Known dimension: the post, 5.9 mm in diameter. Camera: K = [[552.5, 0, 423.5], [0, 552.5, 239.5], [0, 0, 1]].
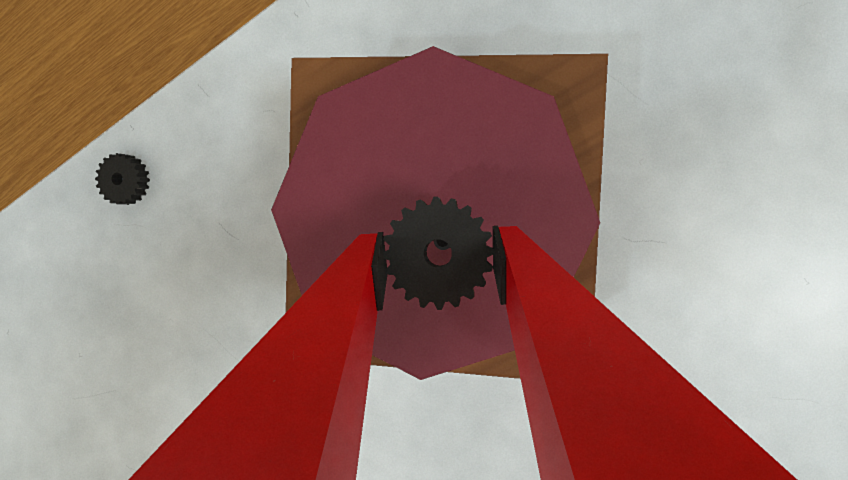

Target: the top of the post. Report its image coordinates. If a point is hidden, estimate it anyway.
(442, 240)
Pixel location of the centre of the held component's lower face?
(439, 252)
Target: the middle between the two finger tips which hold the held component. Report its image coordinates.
(438, 249)
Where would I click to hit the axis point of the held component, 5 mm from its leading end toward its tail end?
(438, 252)
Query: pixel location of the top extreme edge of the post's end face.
(442, 234)
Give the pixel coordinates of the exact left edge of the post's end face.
(436, 240)
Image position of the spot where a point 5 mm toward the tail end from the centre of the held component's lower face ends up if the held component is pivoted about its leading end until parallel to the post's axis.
(437, 253)
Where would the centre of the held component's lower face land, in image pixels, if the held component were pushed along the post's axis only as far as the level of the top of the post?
(443, 250)
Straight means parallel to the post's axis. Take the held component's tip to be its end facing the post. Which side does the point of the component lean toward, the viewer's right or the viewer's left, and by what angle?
The viewer's left, 5°
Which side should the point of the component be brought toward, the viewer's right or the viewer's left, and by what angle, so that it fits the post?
The viewer's right, 5°
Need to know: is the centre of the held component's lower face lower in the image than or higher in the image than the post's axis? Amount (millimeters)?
3.1 mm lower
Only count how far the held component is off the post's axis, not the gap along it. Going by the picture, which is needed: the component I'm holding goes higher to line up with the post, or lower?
higher
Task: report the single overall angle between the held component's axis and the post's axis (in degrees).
5
